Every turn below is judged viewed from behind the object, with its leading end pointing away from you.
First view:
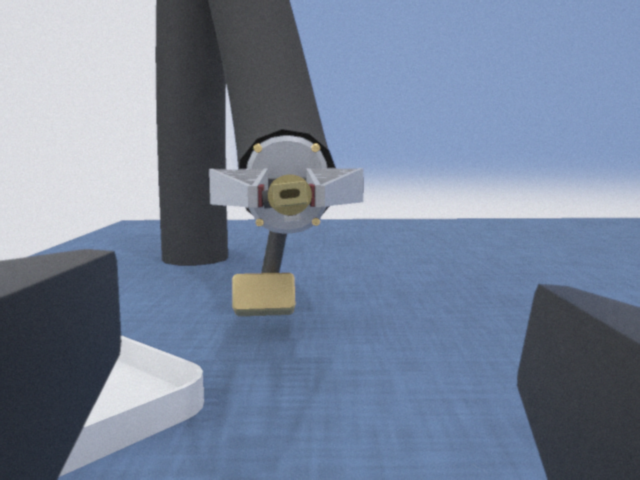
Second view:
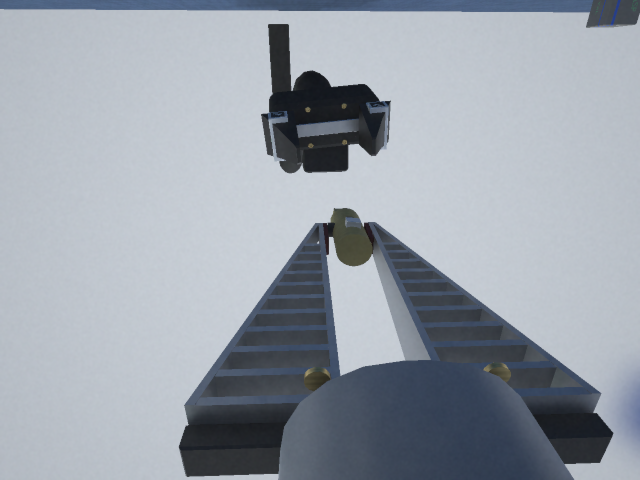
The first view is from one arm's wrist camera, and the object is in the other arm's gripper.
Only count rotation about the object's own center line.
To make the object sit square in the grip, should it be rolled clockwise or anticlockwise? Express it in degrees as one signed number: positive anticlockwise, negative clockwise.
6
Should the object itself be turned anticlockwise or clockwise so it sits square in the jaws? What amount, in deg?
anticlockwise, 6°
